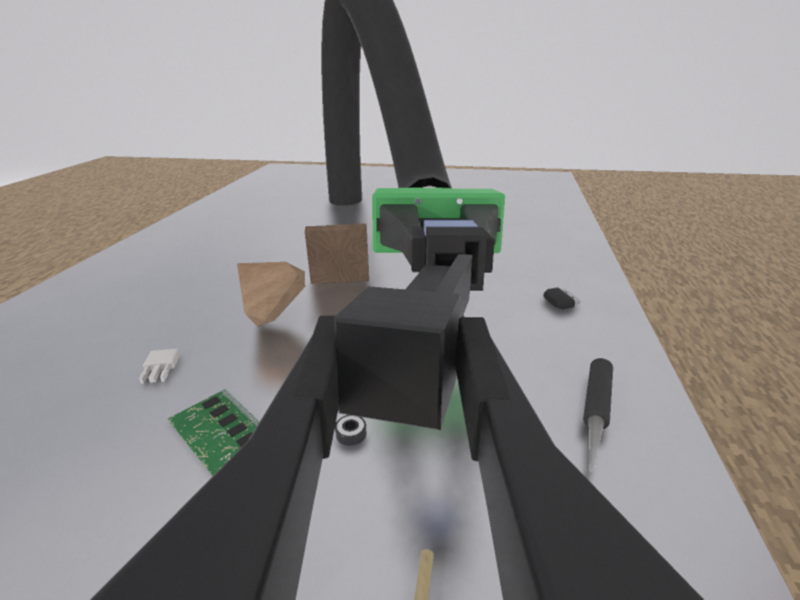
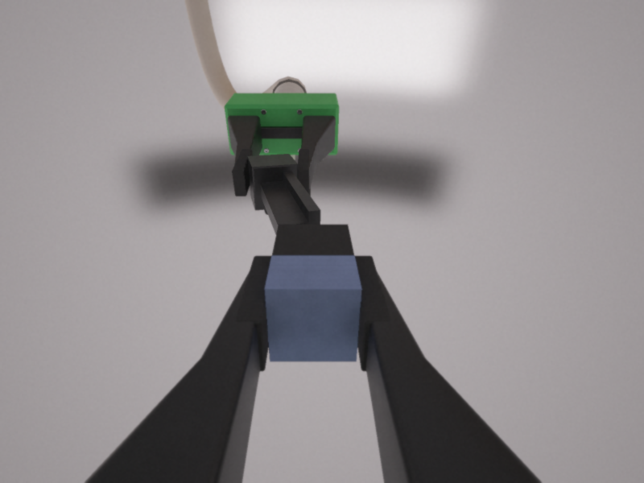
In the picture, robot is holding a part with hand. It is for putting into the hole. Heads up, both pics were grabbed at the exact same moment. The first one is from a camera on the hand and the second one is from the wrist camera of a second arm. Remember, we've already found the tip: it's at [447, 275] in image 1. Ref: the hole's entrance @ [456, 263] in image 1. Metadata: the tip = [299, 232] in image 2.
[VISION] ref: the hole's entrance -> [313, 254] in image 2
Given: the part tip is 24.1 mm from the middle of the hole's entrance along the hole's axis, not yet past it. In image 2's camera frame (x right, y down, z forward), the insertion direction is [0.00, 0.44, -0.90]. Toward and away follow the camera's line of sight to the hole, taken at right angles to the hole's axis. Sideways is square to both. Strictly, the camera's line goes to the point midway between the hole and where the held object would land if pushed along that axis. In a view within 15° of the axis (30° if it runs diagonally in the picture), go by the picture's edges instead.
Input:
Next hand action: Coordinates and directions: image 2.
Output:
Tilt the part's rear end 15° right, pivoting on its tip. Shift the part 7.0 mm right. Then guide it straight in.
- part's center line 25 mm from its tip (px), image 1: [438, 290]
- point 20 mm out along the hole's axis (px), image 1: [460, 273]
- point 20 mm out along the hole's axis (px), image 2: [313, 236]
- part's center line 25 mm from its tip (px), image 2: [290, 214]
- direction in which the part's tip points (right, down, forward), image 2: [0.25, 0.44, -0.86]
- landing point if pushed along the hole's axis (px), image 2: [298, 253]
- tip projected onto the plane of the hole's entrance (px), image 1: [443, 264]
